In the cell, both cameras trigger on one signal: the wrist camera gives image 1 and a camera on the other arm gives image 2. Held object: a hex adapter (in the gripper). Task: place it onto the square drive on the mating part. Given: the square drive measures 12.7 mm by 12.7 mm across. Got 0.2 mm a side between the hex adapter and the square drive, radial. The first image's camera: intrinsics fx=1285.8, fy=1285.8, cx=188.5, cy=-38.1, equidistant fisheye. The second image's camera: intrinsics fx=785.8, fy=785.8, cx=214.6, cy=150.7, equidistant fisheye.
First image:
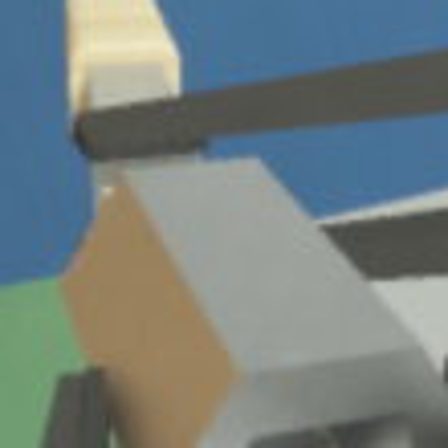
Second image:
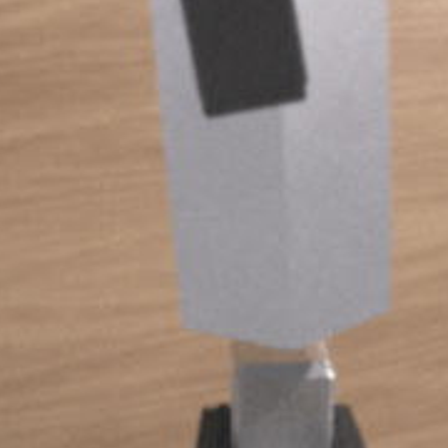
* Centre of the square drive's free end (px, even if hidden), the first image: (157, 244)
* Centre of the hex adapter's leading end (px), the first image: (190, 270)
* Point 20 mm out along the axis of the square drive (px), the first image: (173, 313)
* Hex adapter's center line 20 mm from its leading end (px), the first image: (244, 360)
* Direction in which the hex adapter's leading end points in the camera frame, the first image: [-0.25, -0.19, 0.95]
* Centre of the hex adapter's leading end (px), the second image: (282, 295)
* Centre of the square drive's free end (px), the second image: (281, 348)
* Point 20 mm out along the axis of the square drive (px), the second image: (284, 197)
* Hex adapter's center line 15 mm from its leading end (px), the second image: (276, 180)
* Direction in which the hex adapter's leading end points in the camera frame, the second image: [0.08, 0.96, 0.27]
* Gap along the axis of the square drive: 8.1 mm
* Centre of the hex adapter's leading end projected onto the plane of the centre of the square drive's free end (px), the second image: (281, 356)
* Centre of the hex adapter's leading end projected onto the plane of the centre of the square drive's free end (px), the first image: (183, 244)
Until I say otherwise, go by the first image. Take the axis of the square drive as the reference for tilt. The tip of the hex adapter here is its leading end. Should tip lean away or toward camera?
away
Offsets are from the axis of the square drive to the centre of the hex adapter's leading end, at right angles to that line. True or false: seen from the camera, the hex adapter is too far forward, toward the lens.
False
